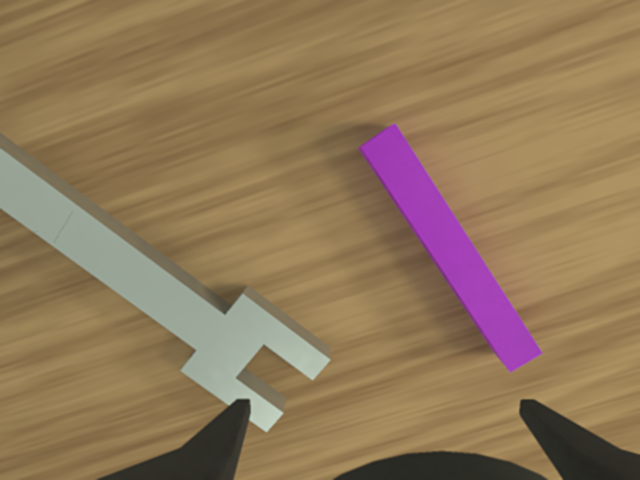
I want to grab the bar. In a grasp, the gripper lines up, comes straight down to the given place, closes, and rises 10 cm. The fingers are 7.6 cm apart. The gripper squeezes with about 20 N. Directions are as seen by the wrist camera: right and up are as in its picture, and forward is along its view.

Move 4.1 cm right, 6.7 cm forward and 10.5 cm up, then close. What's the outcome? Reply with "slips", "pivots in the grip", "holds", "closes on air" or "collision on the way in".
closes on air

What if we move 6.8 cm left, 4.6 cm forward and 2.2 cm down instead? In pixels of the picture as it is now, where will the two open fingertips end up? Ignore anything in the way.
[96, 416] and [290, 417]

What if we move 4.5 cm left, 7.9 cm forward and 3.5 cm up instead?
[182, 266] and [343, 266]

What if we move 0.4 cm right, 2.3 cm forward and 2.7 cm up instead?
[274, 300] and [499, 300]
